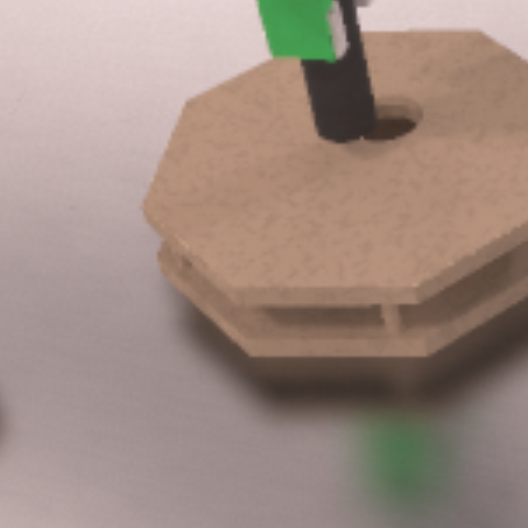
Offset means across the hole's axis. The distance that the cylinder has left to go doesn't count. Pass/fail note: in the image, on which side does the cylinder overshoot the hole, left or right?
Left
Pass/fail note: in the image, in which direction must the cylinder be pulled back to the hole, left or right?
Right
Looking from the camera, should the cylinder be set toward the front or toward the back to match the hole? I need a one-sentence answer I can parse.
It should be set toward the back.
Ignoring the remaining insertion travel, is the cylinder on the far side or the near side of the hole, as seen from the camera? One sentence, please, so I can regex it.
It is on the near side.
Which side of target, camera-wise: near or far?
Near.
